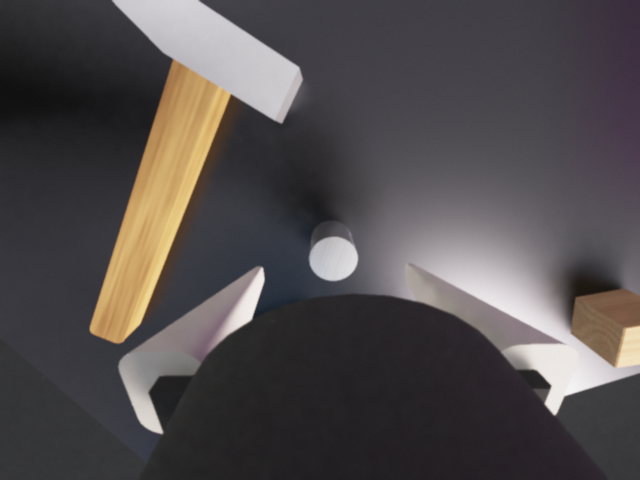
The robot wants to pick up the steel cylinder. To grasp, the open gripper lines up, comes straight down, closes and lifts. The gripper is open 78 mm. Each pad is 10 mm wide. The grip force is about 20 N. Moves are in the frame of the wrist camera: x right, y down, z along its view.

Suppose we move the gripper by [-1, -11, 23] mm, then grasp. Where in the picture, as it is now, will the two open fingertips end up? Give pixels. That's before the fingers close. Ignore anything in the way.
[270, 252] and [391, 249]

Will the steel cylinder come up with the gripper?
Yes.
